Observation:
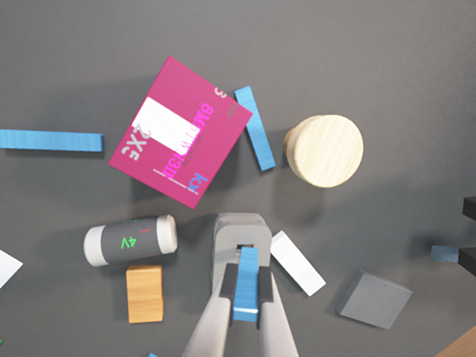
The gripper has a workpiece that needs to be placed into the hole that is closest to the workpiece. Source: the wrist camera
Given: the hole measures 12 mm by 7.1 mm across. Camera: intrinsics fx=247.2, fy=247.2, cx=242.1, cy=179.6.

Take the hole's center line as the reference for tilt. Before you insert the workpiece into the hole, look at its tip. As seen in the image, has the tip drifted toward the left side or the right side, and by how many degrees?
The right side, 12 degrees

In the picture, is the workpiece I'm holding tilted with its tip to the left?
No

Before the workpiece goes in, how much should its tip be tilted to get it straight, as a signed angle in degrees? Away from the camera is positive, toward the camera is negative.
-6°

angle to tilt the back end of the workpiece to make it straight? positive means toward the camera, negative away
-6°

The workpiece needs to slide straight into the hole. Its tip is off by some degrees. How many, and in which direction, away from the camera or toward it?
6 degrees, away from the camera.

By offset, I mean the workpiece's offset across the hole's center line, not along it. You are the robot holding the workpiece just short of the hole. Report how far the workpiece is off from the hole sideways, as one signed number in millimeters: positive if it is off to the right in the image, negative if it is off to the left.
+2.9 mm
